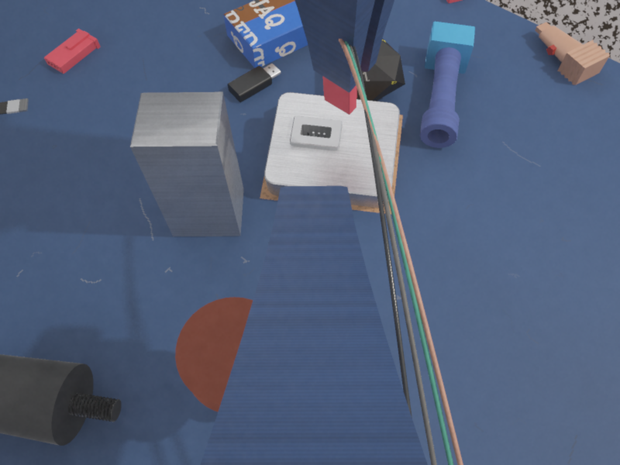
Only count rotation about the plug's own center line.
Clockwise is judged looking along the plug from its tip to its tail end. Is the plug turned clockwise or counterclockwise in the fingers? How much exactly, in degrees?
0°
